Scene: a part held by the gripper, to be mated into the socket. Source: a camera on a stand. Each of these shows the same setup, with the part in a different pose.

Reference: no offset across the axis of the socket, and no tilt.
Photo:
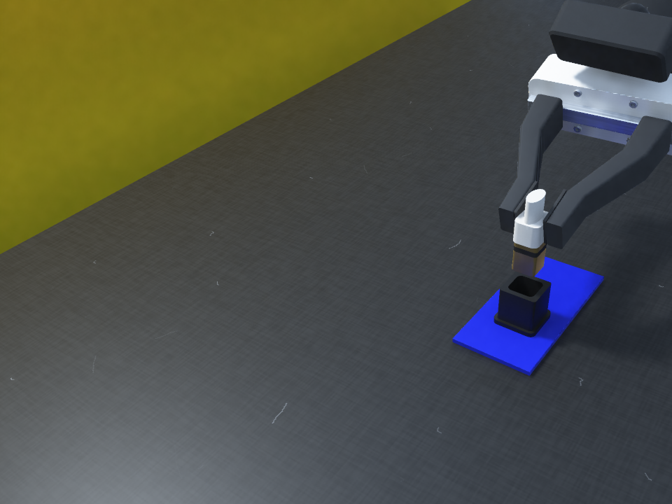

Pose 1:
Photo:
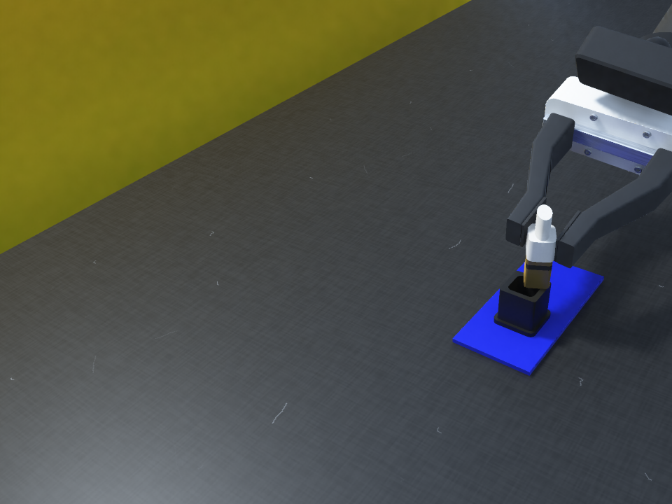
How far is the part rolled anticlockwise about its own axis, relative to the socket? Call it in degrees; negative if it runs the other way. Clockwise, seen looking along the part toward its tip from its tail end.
28
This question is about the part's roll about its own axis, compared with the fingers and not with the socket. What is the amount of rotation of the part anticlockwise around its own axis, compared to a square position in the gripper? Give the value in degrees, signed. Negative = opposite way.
29
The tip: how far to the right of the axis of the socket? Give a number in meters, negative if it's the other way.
0.0056
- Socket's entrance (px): (525, 286)
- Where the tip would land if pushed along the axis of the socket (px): (536, 281)

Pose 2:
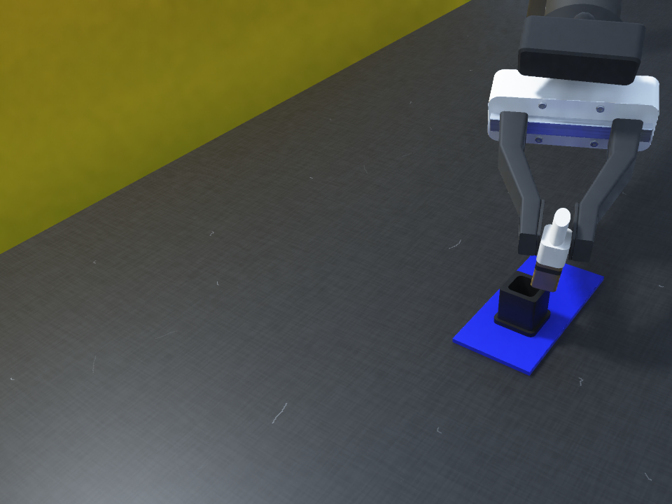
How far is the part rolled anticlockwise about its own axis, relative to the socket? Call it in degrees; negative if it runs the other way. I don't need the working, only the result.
17
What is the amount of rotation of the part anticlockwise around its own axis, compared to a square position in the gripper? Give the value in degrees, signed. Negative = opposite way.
-4
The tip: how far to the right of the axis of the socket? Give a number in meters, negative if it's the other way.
0.0103
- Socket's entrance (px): (525, 286)
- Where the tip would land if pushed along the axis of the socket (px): (543, 292)

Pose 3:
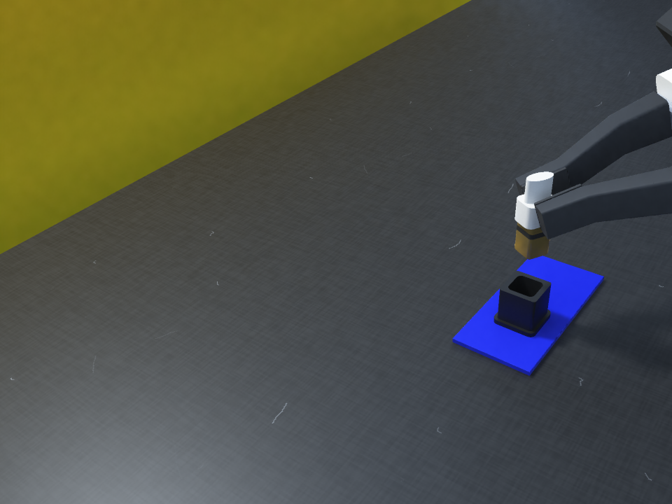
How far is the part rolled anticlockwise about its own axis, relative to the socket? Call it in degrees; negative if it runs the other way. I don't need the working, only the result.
-29
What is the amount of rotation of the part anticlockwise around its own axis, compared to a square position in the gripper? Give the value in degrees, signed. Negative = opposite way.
14
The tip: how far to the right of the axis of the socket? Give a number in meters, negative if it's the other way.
0.0008
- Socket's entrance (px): (525, 286)
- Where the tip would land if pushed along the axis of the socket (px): (527, 284)

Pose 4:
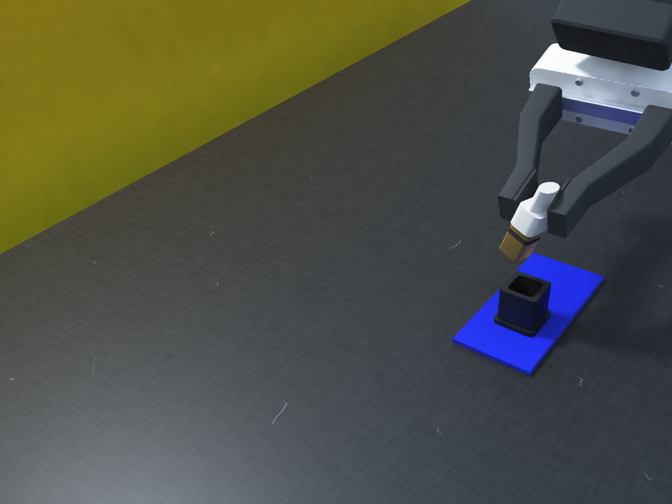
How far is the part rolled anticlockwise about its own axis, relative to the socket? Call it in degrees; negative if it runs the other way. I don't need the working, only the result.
-12
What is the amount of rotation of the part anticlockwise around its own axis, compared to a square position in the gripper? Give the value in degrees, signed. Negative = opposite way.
-12
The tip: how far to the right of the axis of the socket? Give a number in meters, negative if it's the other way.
-0.0085
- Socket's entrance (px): (525, 286)
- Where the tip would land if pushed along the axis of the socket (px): (511, 280)

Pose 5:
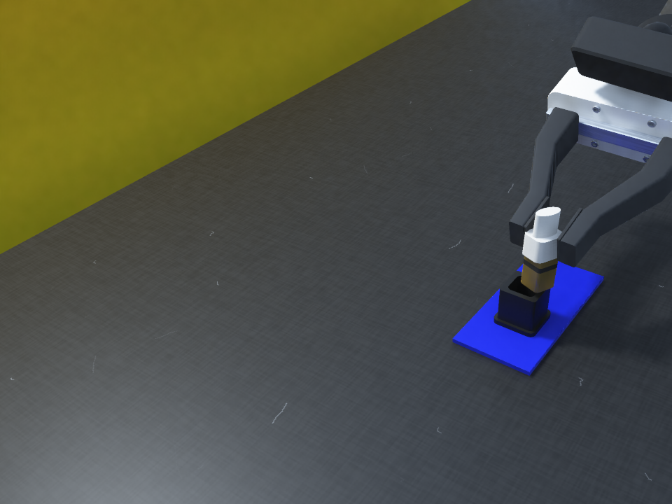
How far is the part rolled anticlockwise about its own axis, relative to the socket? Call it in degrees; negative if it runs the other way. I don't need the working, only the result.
-23
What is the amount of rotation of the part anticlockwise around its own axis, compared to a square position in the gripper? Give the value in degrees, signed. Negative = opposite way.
-21
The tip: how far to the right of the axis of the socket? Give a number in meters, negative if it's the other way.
0.0063
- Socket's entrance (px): (525, 286)
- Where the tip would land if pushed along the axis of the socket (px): (536, 289)

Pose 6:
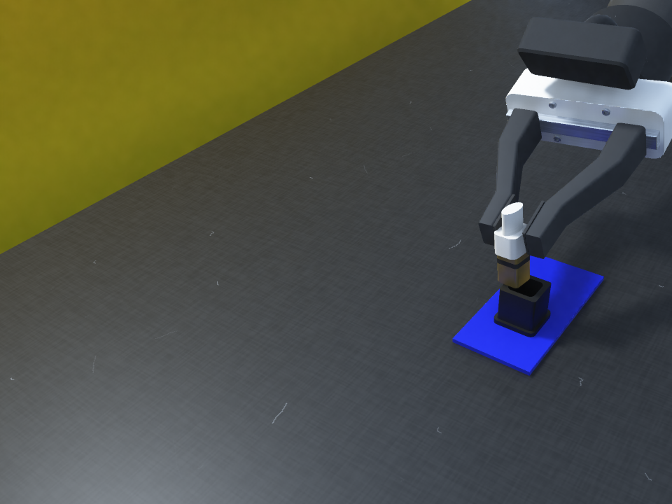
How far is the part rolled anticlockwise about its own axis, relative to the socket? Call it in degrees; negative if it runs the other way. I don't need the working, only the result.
-9
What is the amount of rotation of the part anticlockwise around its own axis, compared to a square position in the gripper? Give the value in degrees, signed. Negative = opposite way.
-8
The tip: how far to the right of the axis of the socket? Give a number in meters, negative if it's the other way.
-0.0071
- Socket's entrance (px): (525, 286)
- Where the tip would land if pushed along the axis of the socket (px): (513, 281)

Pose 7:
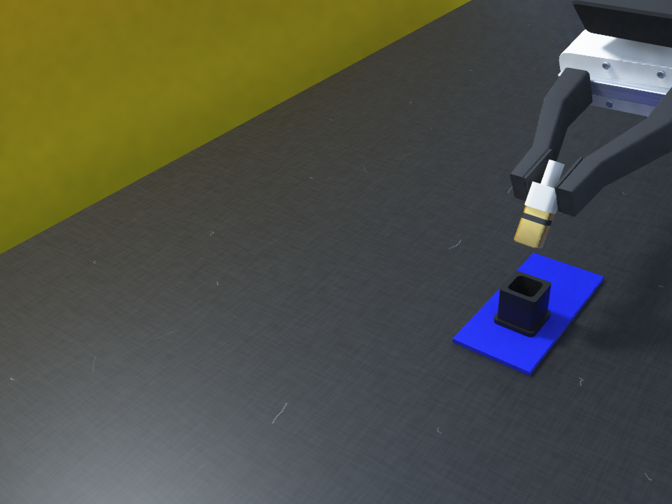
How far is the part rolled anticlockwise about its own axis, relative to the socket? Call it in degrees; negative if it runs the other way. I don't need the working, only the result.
6
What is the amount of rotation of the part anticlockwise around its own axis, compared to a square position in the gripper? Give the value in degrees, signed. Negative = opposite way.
16
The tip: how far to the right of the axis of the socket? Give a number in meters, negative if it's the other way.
-0.0014
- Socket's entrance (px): (525, 286)
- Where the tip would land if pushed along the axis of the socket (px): (522, 288)
